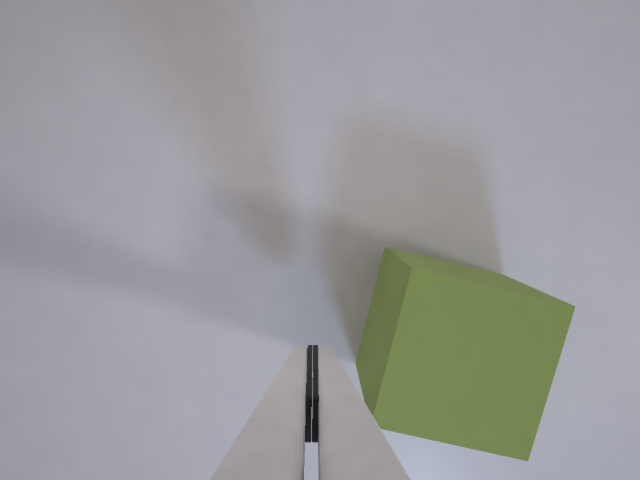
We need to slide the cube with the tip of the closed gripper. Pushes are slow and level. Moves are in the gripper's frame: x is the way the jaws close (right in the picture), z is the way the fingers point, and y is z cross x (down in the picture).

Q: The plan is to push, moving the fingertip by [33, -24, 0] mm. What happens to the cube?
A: It slides, and turns clockwise by about 20° (seen from above).

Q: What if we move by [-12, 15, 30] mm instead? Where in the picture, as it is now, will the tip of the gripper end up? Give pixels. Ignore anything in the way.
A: [284, 367]

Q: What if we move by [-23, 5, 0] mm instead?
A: [248, 375]

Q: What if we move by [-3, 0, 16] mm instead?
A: [304, 346]

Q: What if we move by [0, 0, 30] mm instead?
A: [313, 333]

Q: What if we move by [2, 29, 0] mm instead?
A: [316, 438]

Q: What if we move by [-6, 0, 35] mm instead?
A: [300, 330]
